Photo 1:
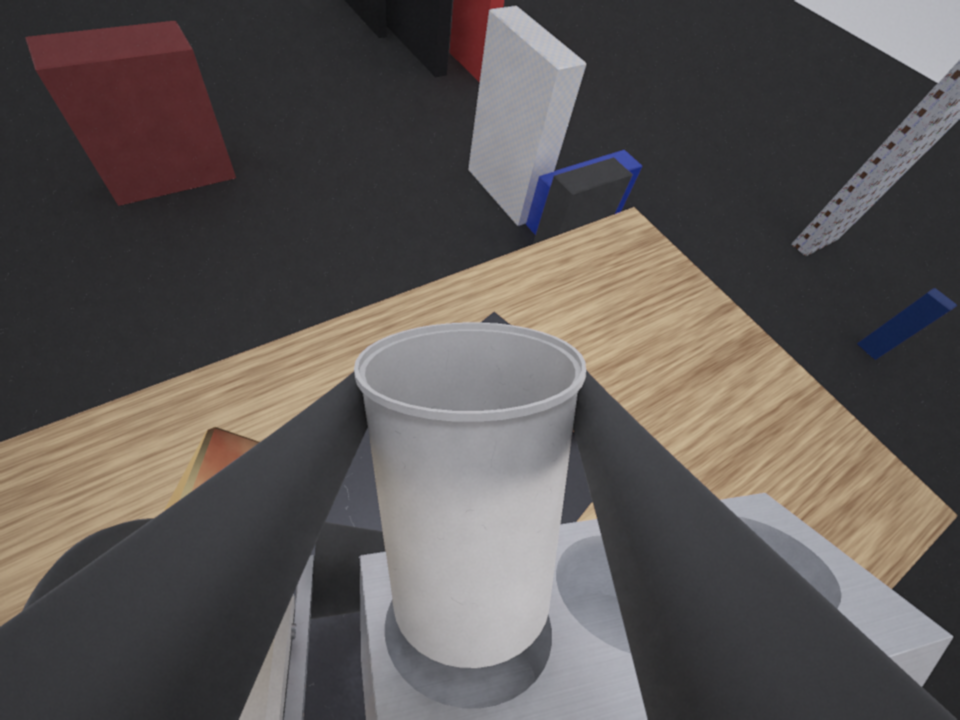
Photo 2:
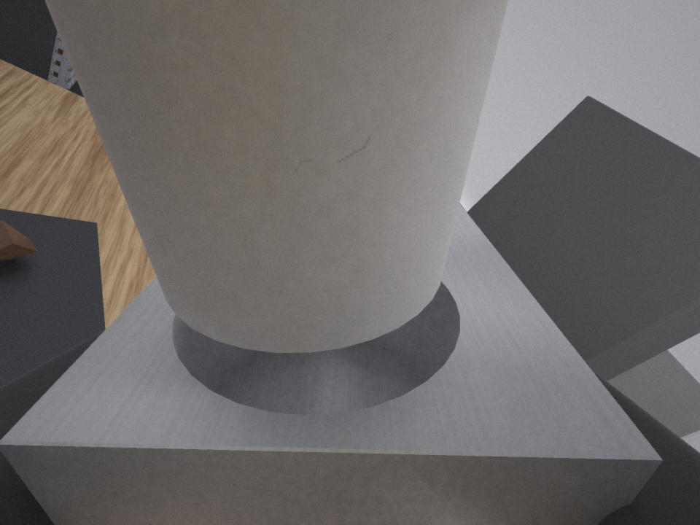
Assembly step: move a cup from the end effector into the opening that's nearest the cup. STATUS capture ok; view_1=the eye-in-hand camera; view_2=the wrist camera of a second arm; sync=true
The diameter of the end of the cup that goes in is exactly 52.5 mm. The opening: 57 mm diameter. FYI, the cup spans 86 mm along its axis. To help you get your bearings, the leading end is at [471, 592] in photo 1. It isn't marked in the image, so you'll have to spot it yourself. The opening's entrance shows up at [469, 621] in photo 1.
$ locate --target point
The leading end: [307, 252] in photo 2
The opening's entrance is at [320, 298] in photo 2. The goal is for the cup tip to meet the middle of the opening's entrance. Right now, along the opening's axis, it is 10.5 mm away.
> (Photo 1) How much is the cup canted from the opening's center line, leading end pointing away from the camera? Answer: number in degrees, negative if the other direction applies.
+1

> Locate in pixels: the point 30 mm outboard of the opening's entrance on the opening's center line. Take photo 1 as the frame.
[476, 553]

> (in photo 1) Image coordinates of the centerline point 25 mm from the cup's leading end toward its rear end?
[471, 535]

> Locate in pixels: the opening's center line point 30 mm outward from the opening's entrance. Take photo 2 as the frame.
[318, 152]

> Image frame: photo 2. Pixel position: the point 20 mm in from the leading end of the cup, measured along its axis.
[301, 150]

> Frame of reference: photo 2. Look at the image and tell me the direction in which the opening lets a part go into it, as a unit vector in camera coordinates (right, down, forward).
[-0.03, 0.88, 0.48]

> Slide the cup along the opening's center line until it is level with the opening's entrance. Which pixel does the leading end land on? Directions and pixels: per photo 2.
[309, 296]

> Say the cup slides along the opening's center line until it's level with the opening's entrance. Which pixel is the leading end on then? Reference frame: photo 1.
[469, 615]

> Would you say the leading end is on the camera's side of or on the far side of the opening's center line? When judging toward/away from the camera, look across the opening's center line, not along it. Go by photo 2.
Far side

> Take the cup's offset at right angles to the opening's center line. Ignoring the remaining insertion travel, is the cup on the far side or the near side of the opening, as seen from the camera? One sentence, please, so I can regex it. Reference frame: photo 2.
It is on the far side.
